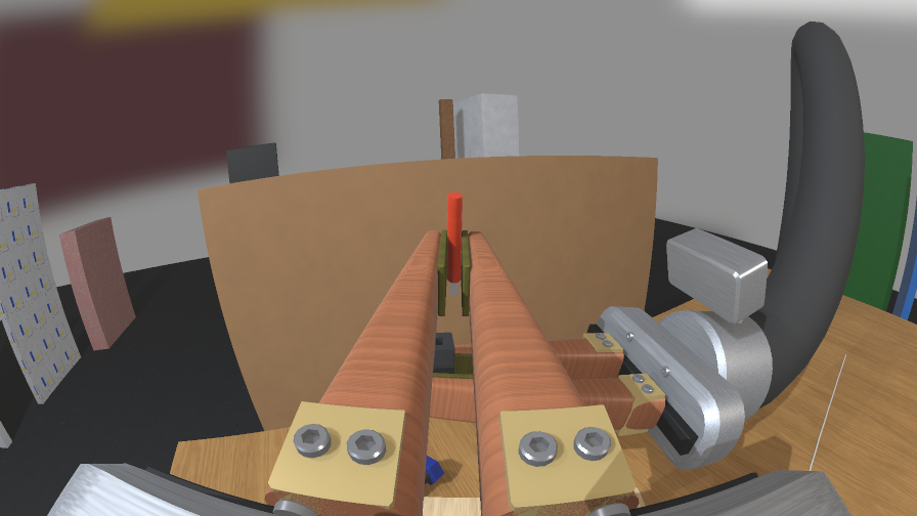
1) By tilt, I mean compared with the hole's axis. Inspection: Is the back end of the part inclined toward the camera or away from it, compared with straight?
The back end is inclined 6° toward the camera.
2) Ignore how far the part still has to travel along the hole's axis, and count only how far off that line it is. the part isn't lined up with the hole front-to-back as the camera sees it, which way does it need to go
forward, toward the camera
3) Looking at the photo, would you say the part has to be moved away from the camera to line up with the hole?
No
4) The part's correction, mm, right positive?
-5.4 mm
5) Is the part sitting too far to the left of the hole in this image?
No
